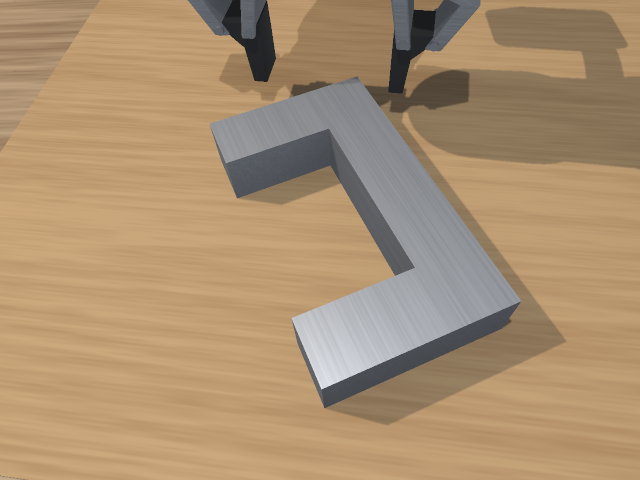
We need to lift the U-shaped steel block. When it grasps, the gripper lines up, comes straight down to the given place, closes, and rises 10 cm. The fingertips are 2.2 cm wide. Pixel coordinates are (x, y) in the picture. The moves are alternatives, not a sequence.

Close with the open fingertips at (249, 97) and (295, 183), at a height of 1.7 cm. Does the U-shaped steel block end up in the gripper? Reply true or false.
false

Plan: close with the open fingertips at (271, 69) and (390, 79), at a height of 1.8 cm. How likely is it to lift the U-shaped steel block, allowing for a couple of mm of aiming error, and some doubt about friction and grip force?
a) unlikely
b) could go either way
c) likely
a

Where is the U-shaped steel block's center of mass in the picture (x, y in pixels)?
(361, 211)
